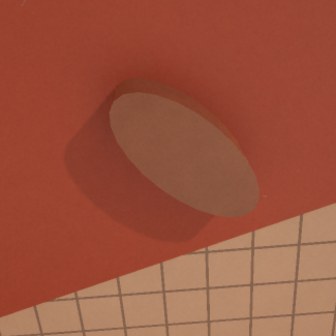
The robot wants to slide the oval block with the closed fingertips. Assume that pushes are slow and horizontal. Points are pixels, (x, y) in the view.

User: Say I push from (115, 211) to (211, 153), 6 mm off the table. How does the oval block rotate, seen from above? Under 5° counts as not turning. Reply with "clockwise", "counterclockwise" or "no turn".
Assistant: counterclockwise
